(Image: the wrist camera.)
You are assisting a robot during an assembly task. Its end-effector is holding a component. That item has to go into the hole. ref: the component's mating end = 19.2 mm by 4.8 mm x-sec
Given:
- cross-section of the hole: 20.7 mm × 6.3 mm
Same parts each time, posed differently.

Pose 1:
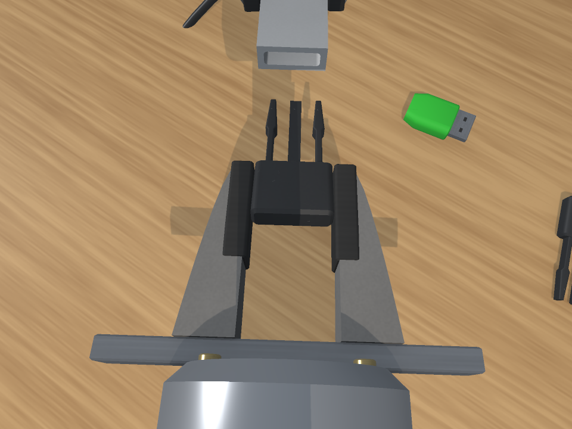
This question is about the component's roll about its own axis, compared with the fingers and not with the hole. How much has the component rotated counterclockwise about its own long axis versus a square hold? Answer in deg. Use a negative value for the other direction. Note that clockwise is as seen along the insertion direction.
0

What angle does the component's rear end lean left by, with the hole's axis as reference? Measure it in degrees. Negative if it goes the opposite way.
0

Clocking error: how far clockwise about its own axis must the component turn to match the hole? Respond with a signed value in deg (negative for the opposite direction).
0

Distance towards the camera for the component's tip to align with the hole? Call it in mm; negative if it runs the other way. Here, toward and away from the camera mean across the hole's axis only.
-0.3

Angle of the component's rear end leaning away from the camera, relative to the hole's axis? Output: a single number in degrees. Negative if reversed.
-11
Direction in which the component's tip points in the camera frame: [0.03, -0.82, 0.57]

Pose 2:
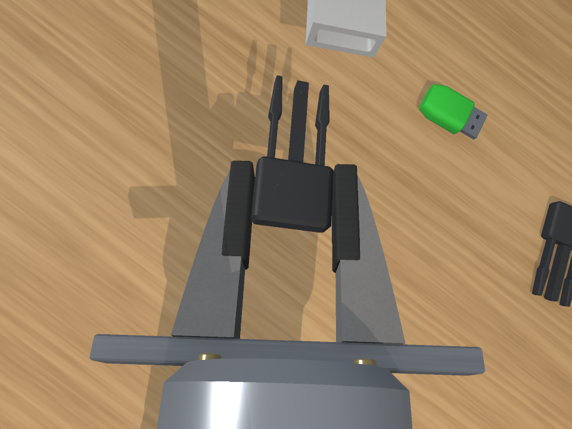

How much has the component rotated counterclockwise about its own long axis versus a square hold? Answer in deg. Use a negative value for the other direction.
-12

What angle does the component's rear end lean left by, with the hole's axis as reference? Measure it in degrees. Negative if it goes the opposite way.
1

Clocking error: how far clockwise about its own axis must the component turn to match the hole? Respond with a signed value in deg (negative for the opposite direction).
-1

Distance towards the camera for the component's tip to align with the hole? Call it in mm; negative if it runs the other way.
-3.1

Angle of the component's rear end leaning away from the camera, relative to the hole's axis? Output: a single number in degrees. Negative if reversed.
1
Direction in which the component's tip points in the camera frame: [0.07, -0.95, 0.29]

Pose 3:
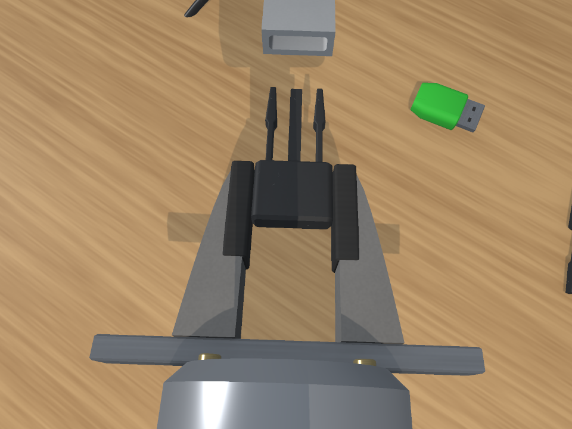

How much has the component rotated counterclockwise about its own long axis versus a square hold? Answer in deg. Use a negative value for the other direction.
0

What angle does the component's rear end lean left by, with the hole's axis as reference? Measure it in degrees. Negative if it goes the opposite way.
0

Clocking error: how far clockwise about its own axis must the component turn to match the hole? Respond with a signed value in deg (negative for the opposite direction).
0

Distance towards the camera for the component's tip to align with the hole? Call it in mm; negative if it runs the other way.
0.0

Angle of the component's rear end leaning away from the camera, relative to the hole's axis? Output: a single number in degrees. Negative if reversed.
0
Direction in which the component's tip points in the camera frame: [0.03, -0.91, 0.42]

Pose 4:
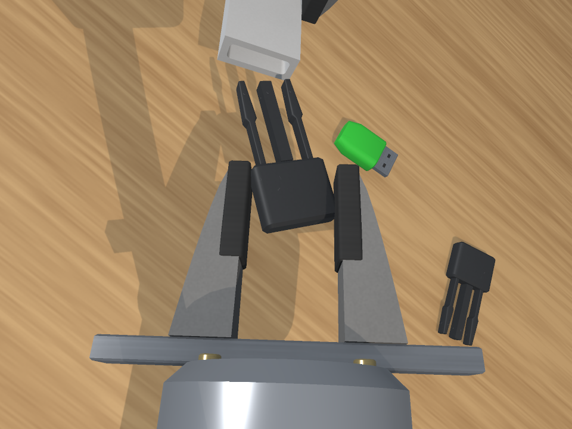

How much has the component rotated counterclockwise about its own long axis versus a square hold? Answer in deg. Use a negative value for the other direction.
-18

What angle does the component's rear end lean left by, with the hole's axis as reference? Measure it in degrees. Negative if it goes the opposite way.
-18

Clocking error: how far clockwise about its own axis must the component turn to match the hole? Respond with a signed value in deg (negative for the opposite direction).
5

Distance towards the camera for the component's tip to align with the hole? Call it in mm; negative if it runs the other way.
-0.9

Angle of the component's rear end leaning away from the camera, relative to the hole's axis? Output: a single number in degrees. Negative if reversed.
8
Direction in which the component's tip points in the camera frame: [-0.26, -0.94, 0.24]

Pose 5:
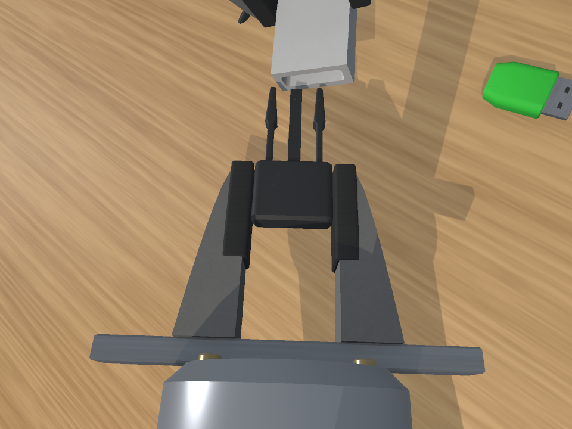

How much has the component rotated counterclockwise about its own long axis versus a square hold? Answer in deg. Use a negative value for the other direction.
1

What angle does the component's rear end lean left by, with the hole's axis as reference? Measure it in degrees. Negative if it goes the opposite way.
-2

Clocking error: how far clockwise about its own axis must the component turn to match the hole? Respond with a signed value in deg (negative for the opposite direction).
-19

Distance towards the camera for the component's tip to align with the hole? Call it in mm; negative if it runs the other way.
2.0

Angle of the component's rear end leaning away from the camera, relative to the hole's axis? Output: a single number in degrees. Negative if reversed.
-12
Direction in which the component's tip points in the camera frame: [0.03, -0.91, 0.42]

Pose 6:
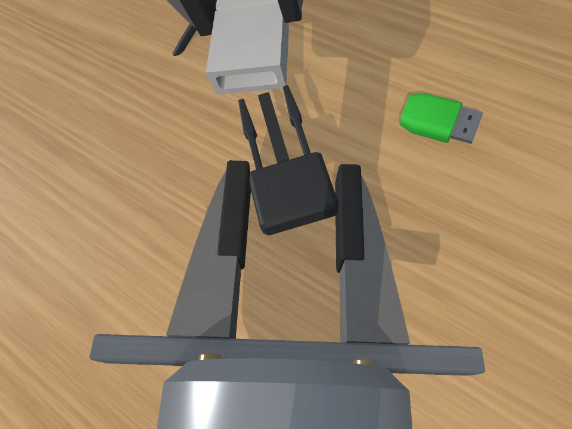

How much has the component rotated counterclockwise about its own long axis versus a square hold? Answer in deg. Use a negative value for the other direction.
9

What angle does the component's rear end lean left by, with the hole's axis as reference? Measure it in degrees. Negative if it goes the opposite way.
-16

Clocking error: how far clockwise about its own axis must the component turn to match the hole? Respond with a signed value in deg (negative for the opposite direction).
-1

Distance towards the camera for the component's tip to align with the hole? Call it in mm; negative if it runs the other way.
-1.1

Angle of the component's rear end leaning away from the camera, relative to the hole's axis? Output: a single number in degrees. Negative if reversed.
-5
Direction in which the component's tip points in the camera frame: [-0.25, -0.86, 0.44]

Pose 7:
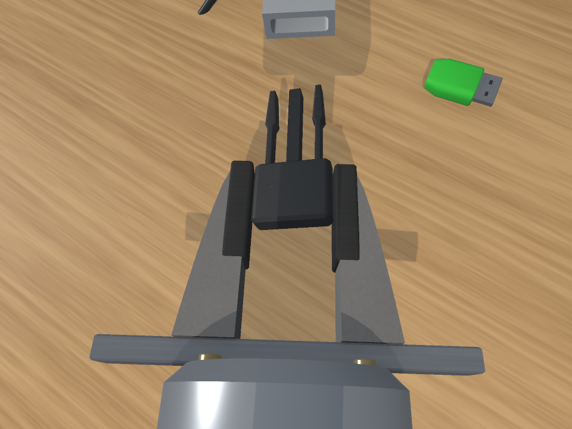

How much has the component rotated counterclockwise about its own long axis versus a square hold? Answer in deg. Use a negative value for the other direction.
14

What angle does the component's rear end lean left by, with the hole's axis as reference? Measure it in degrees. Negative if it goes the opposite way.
0

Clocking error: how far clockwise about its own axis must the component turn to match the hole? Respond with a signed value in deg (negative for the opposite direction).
8

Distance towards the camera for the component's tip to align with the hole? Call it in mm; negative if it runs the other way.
1.8

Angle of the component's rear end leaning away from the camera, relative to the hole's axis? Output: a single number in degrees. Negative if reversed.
0
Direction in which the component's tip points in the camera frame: [0.03, -0.91, 0.42]

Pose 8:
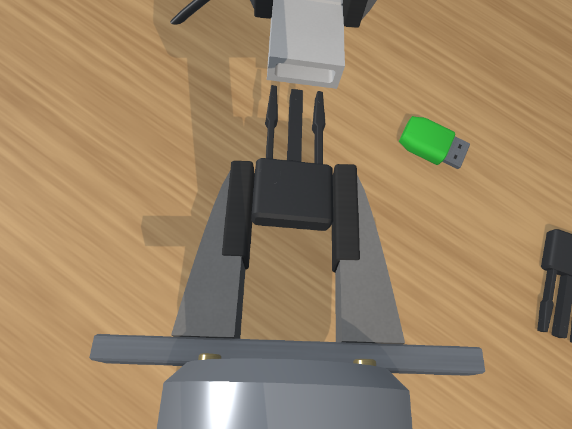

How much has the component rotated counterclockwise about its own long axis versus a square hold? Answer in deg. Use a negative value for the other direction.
-8

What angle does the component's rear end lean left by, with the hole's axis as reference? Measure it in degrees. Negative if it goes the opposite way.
0

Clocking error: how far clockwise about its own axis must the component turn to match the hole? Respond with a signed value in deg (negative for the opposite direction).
0

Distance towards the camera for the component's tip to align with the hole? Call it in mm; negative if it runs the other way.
-0.4

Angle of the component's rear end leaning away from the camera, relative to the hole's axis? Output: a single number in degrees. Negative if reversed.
0
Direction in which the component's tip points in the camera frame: [0.03, -0.90, 0.42]
